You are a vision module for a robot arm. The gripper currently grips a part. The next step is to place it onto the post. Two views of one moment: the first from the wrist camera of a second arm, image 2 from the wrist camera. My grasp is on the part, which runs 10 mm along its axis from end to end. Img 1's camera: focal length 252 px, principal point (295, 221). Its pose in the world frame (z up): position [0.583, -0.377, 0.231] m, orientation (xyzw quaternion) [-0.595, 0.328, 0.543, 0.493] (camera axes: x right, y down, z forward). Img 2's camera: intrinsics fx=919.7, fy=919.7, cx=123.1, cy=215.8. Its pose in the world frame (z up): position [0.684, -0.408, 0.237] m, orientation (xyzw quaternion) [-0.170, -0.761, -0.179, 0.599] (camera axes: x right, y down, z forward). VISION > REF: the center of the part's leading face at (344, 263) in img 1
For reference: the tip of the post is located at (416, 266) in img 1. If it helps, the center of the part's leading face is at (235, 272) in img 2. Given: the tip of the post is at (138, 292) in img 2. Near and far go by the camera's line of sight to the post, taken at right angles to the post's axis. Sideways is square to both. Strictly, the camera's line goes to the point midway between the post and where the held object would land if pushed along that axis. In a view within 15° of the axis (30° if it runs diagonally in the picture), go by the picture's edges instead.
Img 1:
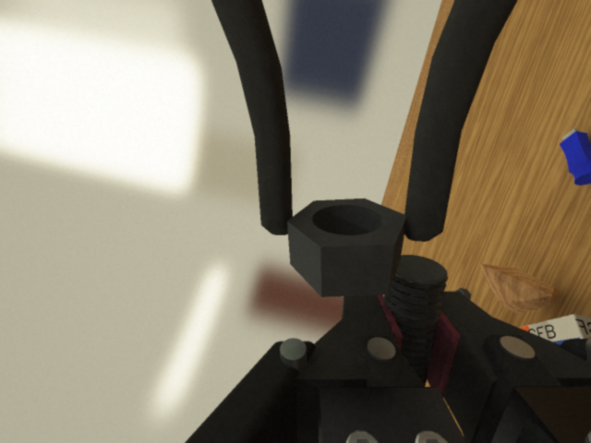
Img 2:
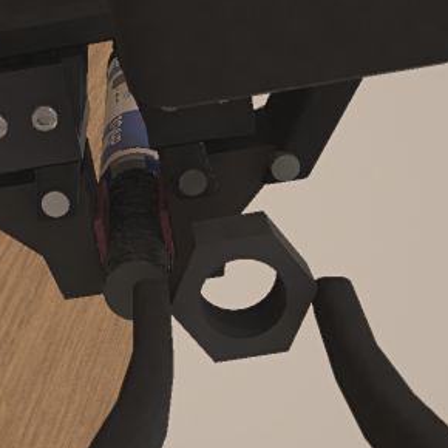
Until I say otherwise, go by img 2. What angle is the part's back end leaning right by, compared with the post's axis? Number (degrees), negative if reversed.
1

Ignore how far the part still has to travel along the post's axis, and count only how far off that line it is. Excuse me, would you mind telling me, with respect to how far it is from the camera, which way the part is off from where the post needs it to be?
Too near the camera

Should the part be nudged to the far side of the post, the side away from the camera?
Yes

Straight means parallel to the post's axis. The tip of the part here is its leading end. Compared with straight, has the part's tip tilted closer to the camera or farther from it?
Farther from the camera.
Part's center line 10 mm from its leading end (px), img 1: (346, 219)
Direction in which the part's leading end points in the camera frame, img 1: [0.06, 0.90, 0.44]
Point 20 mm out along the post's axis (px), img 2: (139, 365)
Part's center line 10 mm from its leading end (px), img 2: (243, 299)
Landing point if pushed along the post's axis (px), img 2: (234, 265)
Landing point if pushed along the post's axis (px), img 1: (344, 273)

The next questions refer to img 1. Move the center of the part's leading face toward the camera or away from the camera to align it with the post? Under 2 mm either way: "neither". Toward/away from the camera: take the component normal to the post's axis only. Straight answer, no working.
Away

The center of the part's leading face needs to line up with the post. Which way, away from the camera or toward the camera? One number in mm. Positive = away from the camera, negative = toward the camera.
7.6

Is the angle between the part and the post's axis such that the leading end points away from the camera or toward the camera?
Away

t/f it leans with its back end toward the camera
true
